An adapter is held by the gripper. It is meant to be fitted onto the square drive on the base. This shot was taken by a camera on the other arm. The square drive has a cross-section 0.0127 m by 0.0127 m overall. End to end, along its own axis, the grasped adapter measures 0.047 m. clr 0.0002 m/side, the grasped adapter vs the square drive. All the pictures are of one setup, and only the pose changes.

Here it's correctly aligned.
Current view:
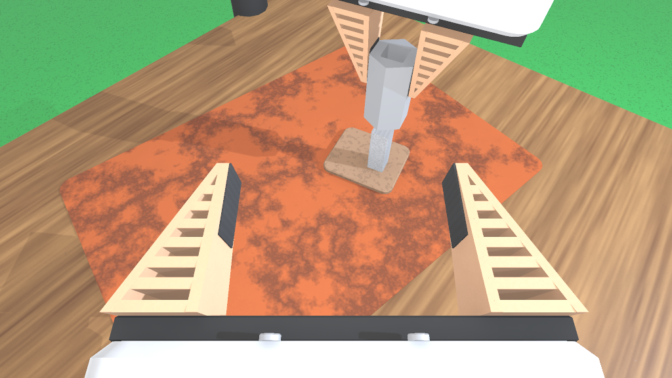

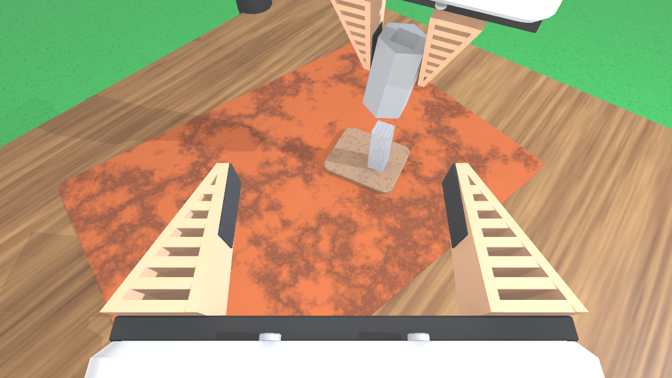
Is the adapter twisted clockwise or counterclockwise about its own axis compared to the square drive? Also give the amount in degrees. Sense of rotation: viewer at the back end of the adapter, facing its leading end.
0 deg
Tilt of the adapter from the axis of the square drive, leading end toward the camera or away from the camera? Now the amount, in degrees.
2 deg away

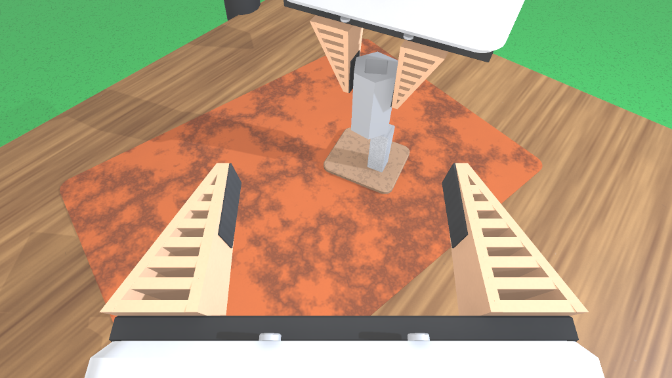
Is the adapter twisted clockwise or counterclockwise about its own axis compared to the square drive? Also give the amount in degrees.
19 deg counterclockwise
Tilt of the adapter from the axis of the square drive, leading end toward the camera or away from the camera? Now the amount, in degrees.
0 deg
